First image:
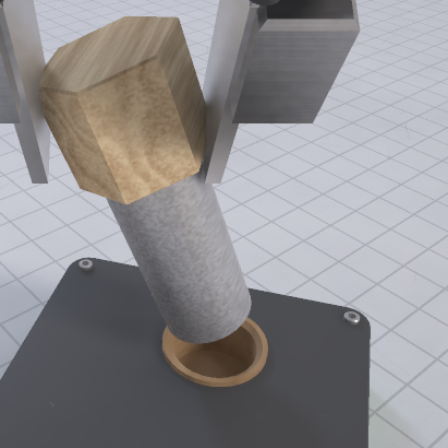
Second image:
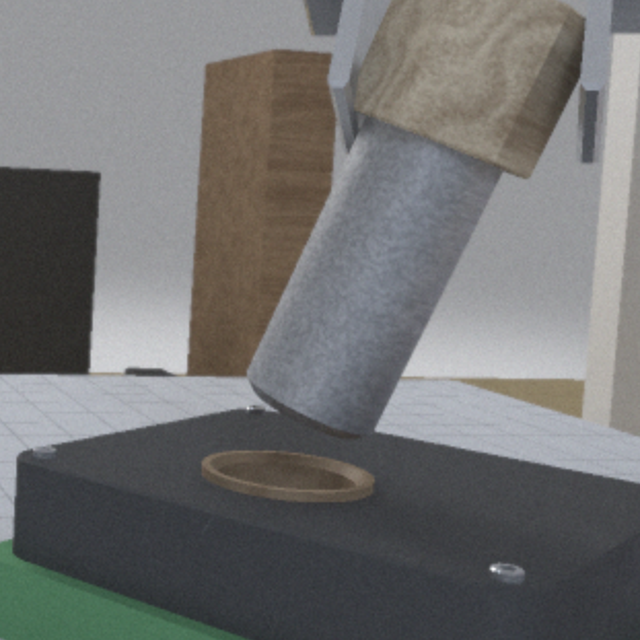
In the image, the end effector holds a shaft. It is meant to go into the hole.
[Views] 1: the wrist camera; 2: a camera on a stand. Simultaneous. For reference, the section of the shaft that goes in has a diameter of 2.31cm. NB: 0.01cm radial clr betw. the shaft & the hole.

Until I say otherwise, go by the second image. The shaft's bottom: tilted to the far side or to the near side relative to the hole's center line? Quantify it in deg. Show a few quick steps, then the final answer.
If it were straight, the shaft would be seen about 80° from end-on
It's seen about 77° from end-on
Its rear end leans 80 - 77 = 3° to the near side, so its bottom points to the far side
=> Far side, 3°
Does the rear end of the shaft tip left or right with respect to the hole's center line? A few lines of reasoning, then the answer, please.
Bottom at (304, 411)
50 mm back along its center line: (434, 141)
If it were straight, that would be at (324, 118)
The difference has a component of 110.7 px right
At about 6.31 px/mm, that's 110.7 / 6.31 = 17.5 mm
Its rear end leans asin(17.5 / 50) = 20° that way, so its bottom points left
=> Right
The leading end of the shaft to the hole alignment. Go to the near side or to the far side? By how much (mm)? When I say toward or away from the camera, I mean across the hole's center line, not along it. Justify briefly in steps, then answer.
The second image: bottom at (304, 411), hole at (286, 469)
The first image: bottom at (209, 314), hole at (214, 342)
Let g be the gap along the axis, d the offset away from the second image's camera, and s the offset to the right in the second image
s ≈ 2.3 mm
In the second image it looks 10.2 mm out along the axis: 0.97 g + 0.22 d = 10.2
In the first image it looks 7.0 mm out along the axis: 0.7 g - 0.65 d - 0.28 s = 7.0
Solving: g = 10.6 mm, d = -0.4 mm
=> Far side, 0.4 mm
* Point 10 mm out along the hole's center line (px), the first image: (218, 315)
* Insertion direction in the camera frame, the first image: [0.00, 0.76, 0.65]
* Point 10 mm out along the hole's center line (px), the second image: (290, 412)
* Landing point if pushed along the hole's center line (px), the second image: (300, 471)
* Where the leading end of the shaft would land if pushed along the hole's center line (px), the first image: (206, 342)
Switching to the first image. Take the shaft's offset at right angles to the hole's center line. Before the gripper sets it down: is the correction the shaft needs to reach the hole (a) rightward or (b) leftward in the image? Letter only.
a
